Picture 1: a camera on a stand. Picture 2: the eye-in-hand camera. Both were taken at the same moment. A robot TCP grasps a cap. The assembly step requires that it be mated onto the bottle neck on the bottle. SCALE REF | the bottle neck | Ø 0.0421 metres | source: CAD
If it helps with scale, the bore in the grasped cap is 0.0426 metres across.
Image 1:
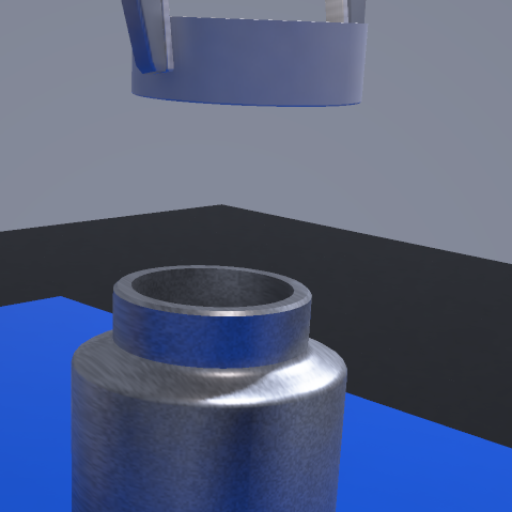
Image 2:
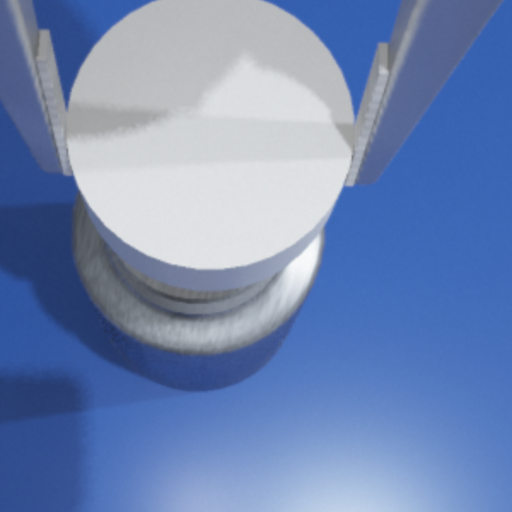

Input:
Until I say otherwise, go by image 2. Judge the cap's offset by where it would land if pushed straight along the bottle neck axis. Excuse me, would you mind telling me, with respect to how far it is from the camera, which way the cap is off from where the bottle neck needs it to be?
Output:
Too near the camera
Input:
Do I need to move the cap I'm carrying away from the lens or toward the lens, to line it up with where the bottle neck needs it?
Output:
I need to move it away from the lens.
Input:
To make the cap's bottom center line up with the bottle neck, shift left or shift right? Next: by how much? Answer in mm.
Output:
Left, 2.0 mm
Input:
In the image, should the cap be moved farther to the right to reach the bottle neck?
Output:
No
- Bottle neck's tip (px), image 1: (212, 286)
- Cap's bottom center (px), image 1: (246, 97)
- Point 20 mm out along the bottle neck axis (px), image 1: (216, 191)
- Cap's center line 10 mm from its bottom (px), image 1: (248, 44)
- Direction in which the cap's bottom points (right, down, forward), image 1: [-0.04, 0.95, 0.32]
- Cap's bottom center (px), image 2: (209, 162)
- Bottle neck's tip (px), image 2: (198, 207)
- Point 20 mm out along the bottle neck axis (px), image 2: (198, 173)
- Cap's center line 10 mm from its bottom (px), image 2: (210, 139)
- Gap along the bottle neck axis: 39.3 mm
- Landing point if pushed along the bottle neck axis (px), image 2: (206, 231)
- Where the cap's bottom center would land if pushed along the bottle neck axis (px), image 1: (236, 290)
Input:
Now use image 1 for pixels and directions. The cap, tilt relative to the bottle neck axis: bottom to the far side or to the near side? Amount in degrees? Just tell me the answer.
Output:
0°
